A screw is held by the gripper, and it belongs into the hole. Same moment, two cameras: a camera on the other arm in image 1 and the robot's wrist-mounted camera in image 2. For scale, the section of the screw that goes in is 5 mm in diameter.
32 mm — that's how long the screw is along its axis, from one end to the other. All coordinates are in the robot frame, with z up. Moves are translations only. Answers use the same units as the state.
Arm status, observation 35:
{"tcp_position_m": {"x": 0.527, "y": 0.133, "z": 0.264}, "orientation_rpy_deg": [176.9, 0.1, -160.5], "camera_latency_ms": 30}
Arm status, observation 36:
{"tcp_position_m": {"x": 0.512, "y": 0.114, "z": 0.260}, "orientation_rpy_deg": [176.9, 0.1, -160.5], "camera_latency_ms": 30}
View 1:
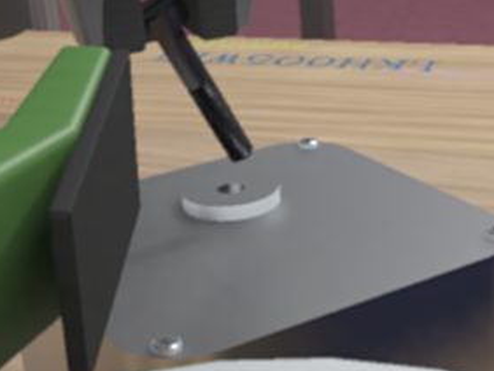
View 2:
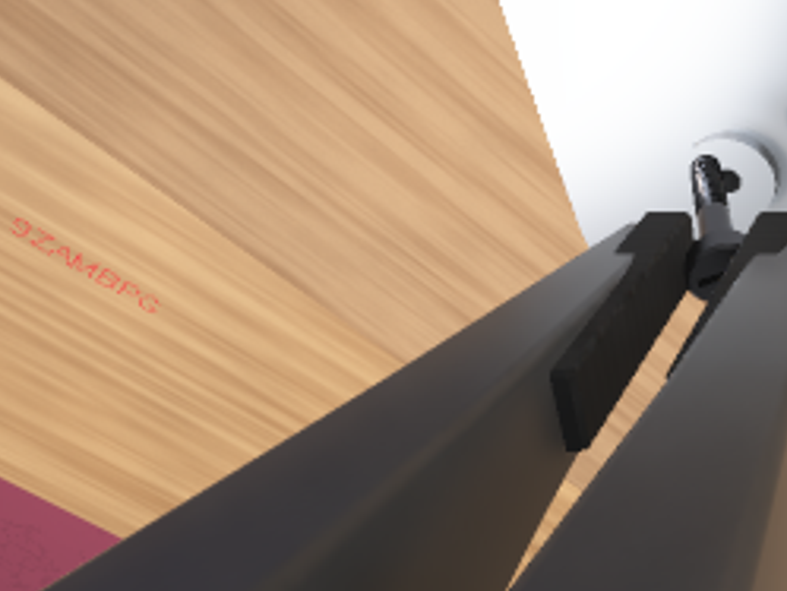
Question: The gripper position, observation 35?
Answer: {"x": 0.527, "y": 0.133, "z": 0.264}
